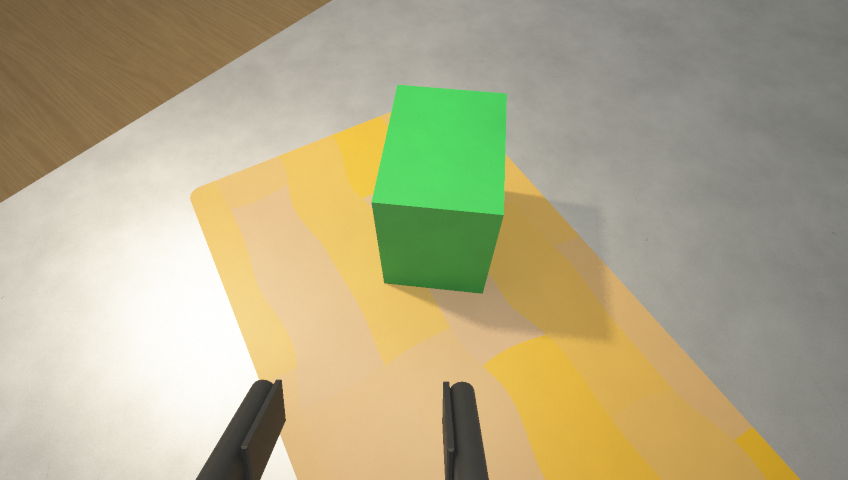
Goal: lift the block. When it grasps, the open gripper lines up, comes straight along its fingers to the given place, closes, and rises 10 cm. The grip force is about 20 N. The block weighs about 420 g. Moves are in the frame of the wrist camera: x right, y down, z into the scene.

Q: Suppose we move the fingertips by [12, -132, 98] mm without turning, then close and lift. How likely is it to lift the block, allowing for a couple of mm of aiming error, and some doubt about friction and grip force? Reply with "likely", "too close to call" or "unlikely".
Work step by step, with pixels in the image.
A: Open fingertips: [366, 79] and [458, 80]
Their height above the table: 105 mm
Way in: clear.
Between the pads: nothing. They close 17 mm to the side of it.
Answer: unlikely

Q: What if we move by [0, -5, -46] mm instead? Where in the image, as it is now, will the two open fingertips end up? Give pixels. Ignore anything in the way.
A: [212, 456] and [452, 458]

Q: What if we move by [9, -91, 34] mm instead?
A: [337, 128] and [463, 129]

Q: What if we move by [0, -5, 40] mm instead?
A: [316, 351] and [438, 352]

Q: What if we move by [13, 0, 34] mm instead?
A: [345, 368] and [472, 369]
